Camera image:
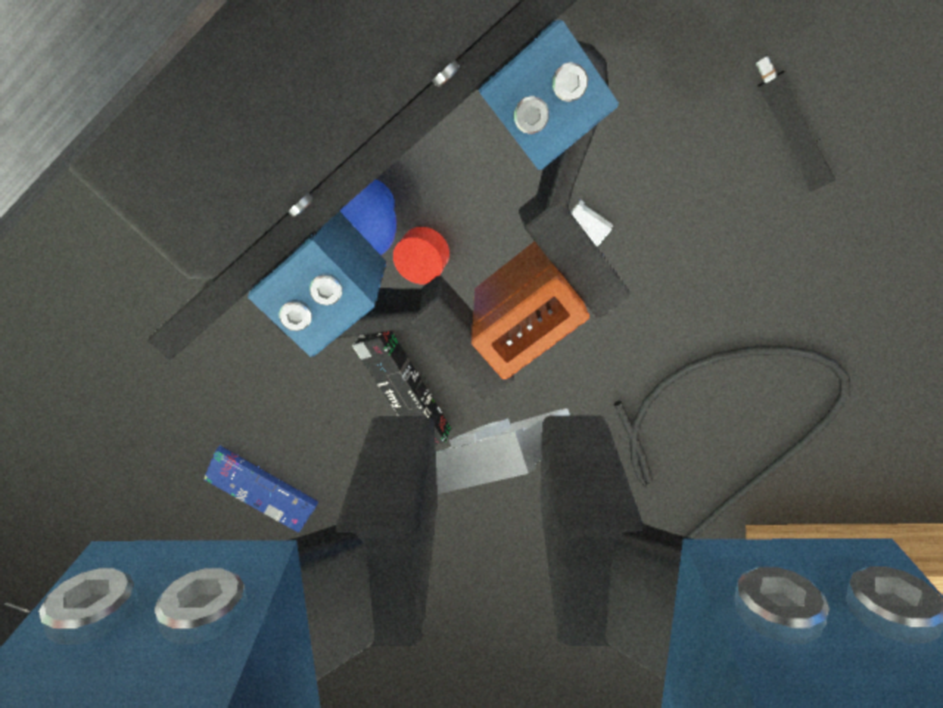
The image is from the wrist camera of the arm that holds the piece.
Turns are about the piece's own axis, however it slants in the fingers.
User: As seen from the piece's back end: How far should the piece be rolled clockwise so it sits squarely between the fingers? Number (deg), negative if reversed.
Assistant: 22
